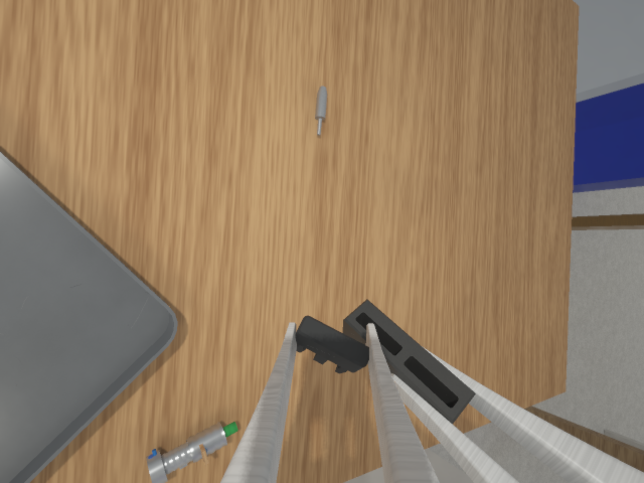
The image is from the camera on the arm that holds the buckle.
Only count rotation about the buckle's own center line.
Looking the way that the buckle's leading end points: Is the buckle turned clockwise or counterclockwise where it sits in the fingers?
clockwise
